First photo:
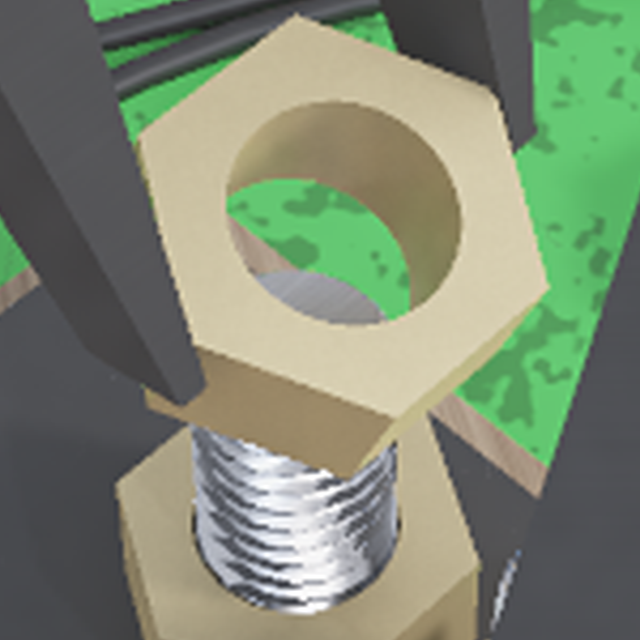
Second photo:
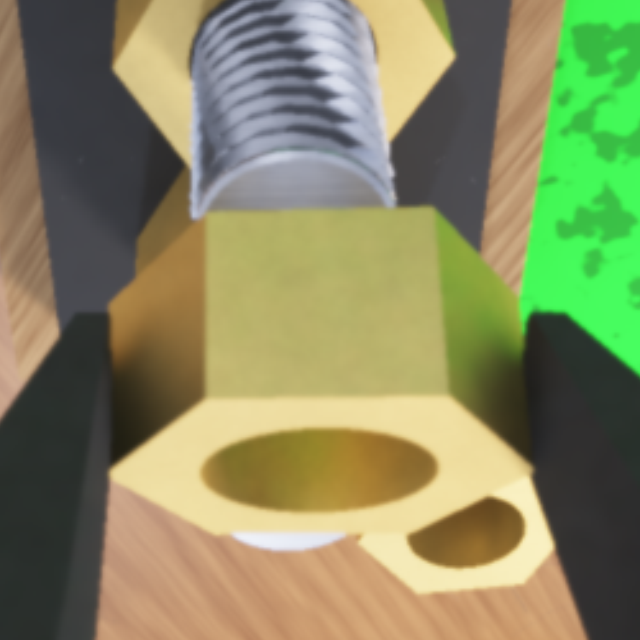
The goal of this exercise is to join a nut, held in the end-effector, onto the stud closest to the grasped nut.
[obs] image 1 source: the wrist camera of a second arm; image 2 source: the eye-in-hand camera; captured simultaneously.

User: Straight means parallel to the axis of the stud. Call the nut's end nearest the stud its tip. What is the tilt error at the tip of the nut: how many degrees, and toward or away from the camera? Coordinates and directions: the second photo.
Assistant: 20.1° toward the camera

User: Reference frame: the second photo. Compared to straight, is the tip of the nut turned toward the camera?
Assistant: Yes

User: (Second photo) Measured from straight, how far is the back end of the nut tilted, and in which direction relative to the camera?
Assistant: 20.1°, away from the camera

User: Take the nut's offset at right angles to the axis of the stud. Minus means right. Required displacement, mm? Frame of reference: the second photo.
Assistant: 1.3 mm

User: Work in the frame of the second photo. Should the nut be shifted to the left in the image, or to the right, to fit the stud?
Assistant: It should be shifted to the left.

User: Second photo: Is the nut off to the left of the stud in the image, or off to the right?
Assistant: It's off to the right.

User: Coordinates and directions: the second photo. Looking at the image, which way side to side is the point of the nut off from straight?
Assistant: Right

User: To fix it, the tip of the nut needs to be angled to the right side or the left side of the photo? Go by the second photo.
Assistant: It needs to be angled to the left side.

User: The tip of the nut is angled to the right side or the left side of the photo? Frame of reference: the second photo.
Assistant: It is angled to the right side.
